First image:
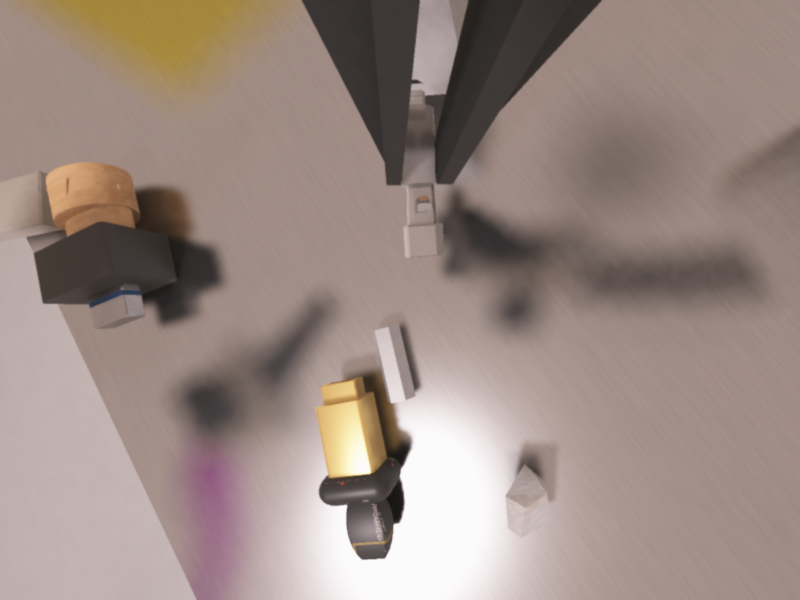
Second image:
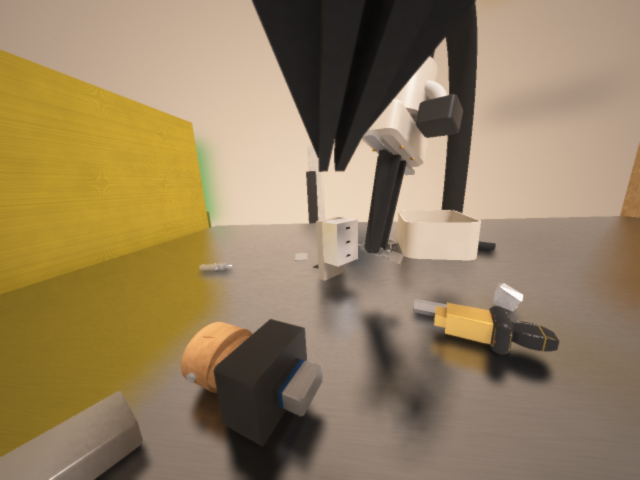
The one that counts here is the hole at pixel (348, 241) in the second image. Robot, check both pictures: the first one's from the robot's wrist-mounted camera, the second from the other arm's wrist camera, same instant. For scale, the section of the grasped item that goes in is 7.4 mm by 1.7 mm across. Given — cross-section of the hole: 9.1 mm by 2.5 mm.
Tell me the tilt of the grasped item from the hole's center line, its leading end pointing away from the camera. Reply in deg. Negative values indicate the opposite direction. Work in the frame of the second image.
-9.1
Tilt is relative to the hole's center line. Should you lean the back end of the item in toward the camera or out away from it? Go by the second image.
toward
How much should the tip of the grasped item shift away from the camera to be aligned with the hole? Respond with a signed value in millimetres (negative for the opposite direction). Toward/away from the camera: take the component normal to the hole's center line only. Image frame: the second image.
-7
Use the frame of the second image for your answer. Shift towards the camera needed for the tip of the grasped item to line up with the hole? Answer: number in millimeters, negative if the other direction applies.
7
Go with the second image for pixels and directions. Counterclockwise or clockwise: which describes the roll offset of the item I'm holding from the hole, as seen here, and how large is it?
Clockwise, 23.8°.
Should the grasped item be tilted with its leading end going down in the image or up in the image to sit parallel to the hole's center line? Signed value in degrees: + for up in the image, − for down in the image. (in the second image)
-7.4
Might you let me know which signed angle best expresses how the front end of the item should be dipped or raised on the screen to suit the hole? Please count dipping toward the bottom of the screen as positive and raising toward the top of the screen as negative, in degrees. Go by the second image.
+7.4°
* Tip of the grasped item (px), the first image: (414, 90)
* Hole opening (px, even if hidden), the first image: (396, 50)
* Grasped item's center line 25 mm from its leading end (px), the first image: (418, 169)
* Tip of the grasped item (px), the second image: (358, 244)
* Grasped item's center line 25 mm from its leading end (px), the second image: (377, 250)
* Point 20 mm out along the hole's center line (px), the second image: (360, 244)
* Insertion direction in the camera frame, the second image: [-0.68, -0.14, 0.72]
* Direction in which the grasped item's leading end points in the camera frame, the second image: [-0.75, -0.29, 0.59]
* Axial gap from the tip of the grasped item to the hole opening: 12 mm
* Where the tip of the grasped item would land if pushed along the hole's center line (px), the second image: (351, 243)
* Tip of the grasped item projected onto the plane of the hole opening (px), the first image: (417, 54)
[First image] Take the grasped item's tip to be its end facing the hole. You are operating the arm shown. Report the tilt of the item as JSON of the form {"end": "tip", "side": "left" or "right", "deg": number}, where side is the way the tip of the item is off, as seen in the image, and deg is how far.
{"end": "tip", "side": "left", "deg": 9.0}
